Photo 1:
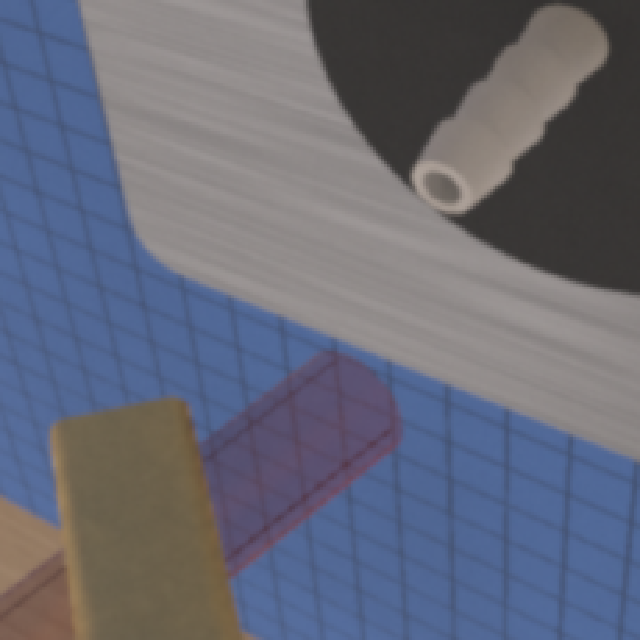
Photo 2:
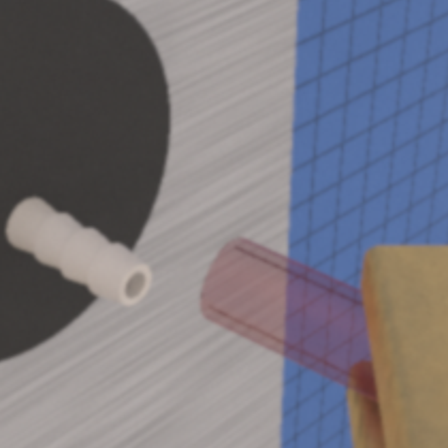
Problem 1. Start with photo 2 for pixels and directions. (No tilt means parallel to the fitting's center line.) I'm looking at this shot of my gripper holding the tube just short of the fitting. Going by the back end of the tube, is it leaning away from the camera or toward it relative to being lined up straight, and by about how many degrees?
Away from the camera, 10°
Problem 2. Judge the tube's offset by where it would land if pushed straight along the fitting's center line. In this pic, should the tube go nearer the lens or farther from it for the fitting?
Farther
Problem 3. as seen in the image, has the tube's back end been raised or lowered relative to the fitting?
it's been raised.
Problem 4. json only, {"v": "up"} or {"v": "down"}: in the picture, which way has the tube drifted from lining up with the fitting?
{"v": "up"}
